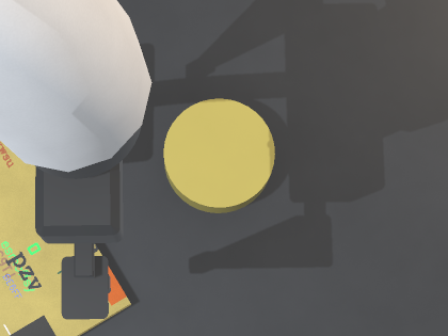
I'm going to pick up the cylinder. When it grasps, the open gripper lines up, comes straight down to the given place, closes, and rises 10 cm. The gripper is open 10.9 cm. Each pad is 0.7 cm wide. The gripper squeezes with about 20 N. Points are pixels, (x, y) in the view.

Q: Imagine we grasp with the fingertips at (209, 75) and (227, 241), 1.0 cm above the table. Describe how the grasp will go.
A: It's held firmly, and lifts cleanly.
